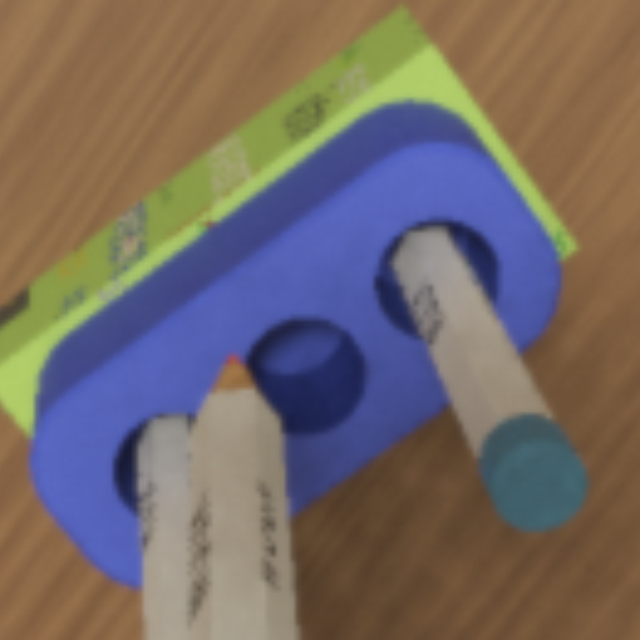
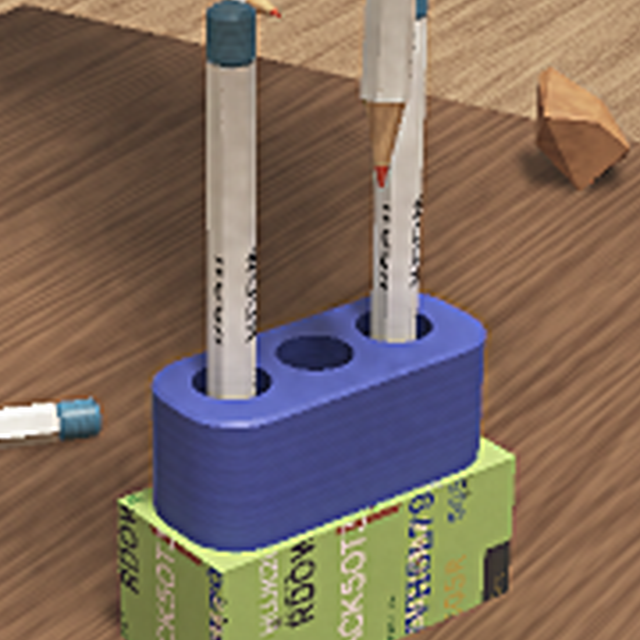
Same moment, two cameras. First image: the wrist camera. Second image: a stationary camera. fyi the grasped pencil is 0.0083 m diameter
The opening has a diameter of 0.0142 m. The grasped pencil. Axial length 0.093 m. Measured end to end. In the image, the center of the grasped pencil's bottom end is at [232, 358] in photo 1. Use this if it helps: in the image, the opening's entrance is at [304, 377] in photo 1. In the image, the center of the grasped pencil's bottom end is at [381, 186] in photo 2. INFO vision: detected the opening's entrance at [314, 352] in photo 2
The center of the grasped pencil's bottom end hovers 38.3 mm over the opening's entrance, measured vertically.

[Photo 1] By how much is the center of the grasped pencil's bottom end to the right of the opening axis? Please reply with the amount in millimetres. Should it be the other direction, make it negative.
-6.9
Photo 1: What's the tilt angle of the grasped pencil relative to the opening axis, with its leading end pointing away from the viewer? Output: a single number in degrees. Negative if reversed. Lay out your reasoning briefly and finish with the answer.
If it were straight, the grasped pencil would be seen about 17° from end-on
It's seen about 24° from end-on
Its rear end leans 24 - 17 = 7° away from the viewer, so its leading end points toward the viewer
=> -7
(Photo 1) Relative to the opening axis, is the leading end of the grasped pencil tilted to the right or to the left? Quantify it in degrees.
right, 3°
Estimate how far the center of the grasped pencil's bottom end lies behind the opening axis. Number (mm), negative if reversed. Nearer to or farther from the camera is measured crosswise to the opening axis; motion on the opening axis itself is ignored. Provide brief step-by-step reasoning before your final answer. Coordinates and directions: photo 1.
Photo 1: leading end at [232, 358], opening at [304, 377]
Photo 2: leading end at [381, 186], opening at [314, 352]
Let g be the gap along the axis, d the offset away from photo 1's camera, and s the offset to the right in photo 1
s ≈ -6.9 mm
In photo 1 it looks -3.5 mm out along the axis: 0.31 g + 0.95 d + 0.04 s = -3.5
In photo 2 it looks 28.1 mm out along the axis: 0.89 g + 0.44 d - 0.11 s = 28.1
Solving: g = 38.6 mm, d = -16.0 mm
=> -16.0
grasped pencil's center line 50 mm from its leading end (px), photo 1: [242, 620]
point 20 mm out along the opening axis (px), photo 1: [319, 433]
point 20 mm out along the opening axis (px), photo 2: [316, 251]
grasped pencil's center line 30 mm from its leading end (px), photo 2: [390, 9]
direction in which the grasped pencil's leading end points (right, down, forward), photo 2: [-0.02, 0.94, 0.34]
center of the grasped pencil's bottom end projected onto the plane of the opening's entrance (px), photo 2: [375, 388]
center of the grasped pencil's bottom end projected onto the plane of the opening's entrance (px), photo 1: [215, 258]
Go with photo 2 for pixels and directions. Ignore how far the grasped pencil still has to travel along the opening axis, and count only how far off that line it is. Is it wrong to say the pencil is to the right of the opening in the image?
No
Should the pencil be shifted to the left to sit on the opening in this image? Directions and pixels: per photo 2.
Yes
